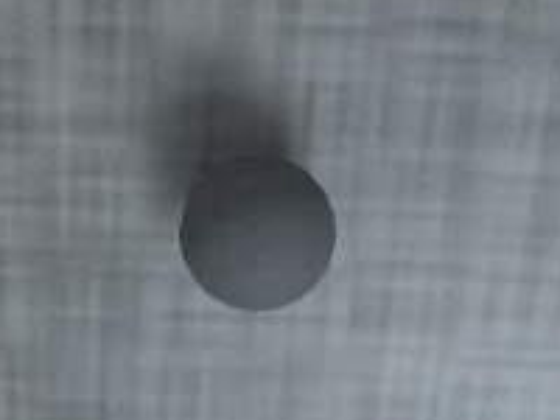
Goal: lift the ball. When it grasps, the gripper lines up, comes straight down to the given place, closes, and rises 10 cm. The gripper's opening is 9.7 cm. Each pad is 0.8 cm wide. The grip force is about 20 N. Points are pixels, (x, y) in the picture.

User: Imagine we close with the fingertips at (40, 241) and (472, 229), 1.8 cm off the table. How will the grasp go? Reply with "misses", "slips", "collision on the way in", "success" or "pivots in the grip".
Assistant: success
